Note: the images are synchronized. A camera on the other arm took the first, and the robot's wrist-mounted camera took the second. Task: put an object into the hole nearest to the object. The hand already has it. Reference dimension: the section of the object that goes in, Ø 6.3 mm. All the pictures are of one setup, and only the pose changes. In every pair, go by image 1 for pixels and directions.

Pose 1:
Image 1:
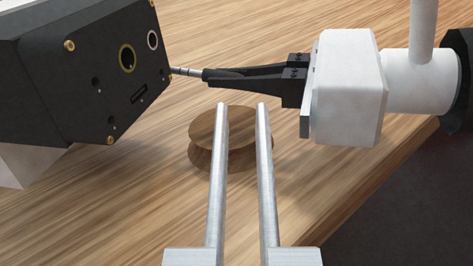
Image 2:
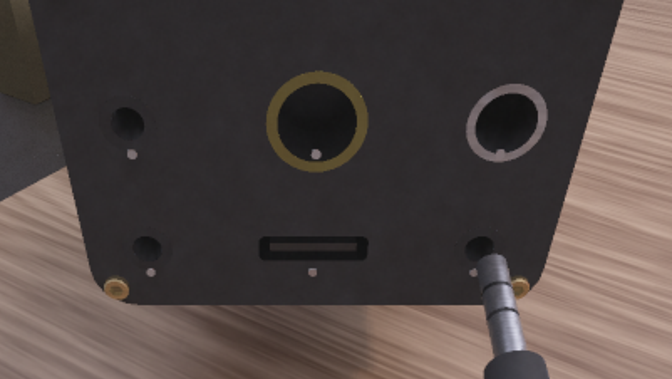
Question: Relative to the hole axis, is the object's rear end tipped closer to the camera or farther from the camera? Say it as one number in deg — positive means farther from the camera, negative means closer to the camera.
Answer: 2.5

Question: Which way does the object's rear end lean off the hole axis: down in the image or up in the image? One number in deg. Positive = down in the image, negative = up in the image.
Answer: 7.3

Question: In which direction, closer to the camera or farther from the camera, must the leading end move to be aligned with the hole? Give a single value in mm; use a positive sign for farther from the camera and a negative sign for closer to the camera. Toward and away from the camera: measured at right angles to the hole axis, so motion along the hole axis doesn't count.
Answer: 1.1

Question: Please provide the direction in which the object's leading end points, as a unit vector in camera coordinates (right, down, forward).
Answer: [-0.96, -0.18, 0.19]

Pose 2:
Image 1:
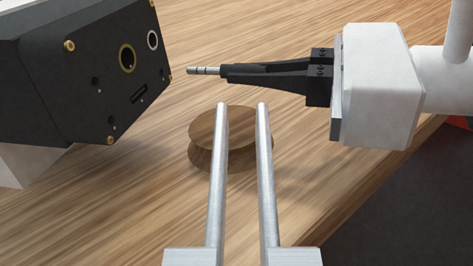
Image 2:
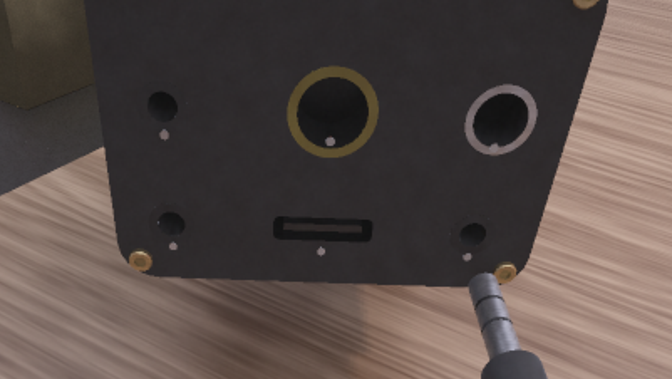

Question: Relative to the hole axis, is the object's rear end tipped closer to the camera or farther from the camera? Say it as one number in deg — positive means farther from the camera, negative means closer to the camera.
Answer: 0.0

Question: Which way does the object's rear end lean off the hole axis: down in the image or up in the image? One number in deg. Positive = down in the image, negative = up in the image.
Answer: 0.1

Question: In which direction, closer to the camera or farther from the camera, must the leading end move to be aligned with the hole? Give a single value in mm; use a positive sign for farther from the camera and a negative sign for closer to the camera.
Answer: 5.0

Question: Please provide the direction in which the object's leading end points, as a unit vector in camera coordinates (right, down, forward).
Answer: [-0.96, -0.06, 0.26]

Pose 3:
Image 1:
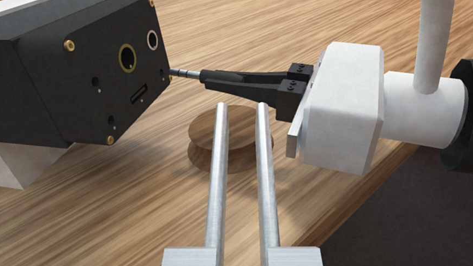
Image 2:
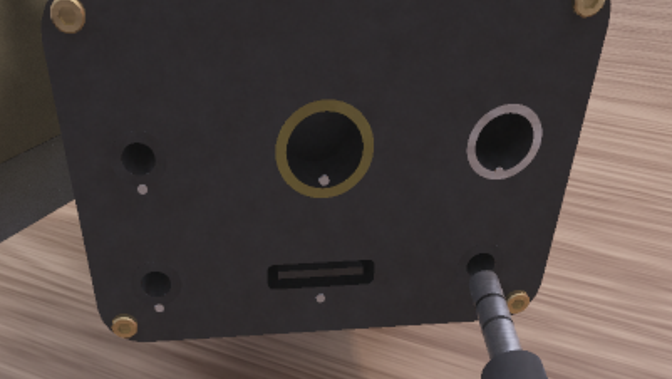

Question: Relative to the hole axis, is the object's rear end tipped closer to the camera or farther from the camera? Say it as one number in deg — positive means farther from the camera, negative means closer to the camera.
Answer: -3.5

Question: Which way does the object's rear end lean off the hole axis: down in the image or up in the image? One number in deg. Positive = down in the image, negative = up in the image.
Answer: 6.5

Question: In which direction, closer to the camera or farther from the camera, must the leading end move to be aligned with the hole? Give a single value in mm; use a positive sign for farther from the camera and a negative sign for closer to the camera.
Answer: 4.2

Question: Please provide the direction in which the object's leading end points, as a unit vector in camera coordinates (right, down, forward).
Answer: [-0.94, -0.18, 0.30]
